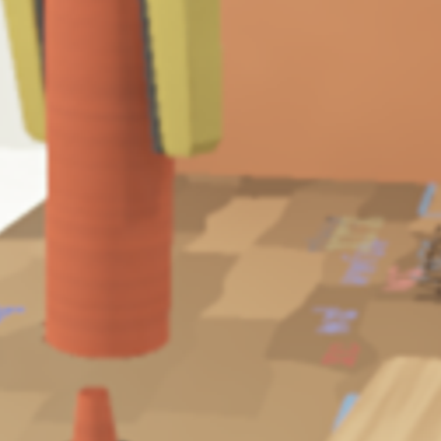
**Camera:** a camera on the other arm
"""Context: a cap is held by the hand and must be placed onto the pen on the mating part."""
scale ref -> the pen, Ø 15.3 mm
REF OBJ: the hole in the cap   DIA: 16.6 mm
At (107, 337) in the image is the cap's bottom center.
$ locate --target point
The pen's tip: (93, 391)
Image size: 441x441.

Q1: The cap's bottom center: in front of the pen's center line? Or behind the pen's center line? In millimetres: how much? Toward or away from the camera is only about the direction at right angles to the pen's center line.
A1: Behind, 1.2 mm

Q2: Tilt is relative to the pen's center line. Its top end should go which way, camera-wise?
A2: Away from the camera.

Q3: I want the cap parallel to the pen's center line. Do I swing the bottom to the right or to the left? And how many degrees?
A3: Right, 2°

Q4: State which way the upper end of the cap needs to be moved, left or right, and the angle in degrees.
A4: Left, 2 degrees

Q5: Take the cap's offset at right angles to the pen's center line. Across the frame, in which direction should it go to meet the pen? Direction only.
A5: left

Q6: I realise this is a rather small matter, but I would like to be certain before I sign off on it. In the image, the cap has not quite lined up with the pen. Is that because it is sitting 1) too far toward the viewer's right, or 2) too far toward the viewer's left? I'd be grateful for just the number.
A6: 1
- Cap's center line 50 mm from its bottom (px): (112, 6)
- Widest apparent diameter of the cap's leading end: 124 px
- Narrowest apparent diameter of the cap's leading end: 44 px
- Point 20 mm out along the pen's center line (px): (88, 264)
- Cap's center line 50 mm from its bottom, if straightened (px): (97, 4)
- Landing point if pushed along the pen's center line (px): (109, 387)
